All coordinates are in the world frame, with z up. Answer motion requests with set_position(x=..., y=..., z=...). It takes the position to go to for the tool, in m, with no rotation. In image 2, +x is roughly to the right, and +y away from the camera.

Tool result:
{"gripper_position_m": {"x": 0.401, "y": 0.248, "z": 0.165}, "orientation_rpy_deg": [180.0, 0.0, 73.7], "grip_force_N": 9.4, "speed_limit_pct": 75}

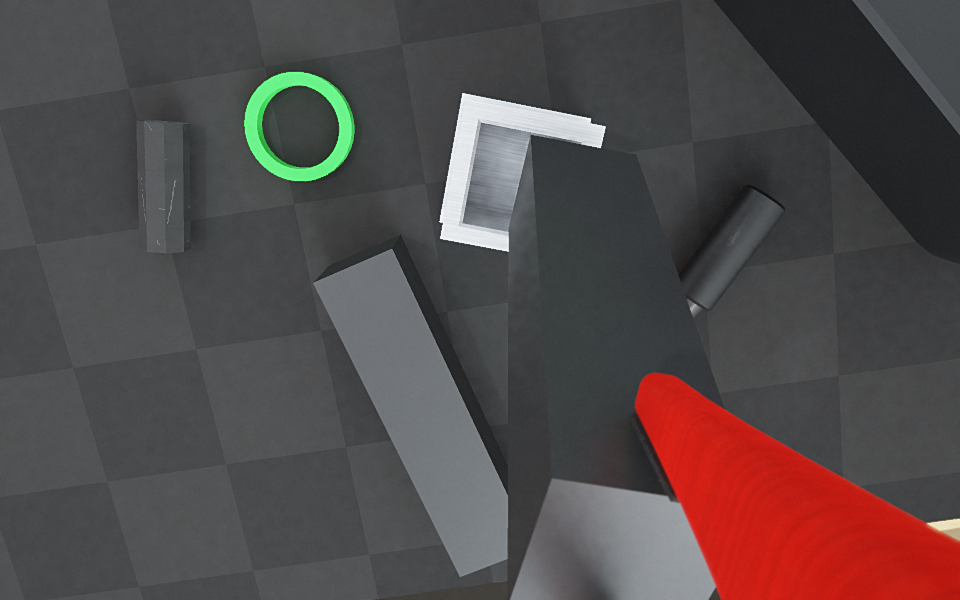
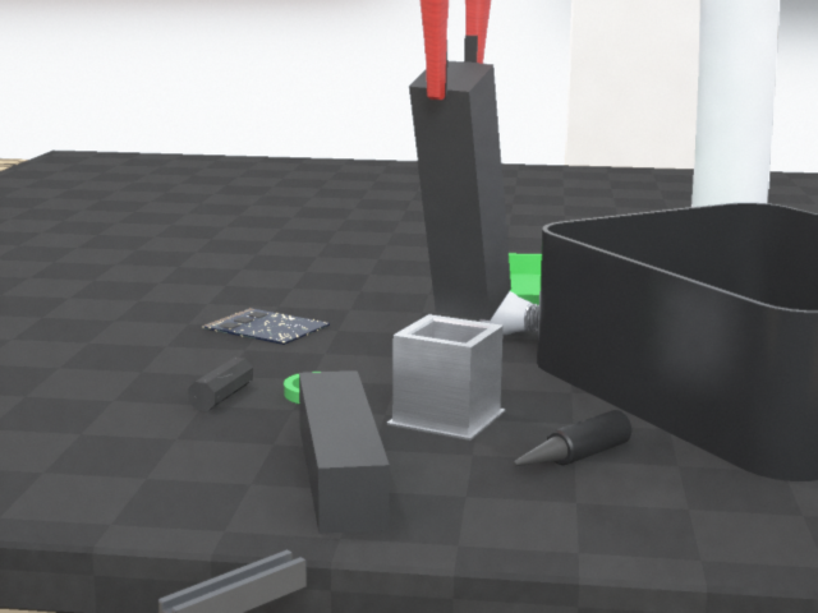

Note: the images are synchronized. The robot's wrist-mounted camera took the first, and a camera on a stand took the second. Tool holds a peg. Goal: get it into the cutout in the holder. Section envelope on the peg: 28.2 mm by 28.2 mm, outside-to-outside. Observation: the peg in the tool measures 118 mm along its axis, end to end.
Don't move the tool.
set_position(x=0.401, y=0.248, z=0.165)
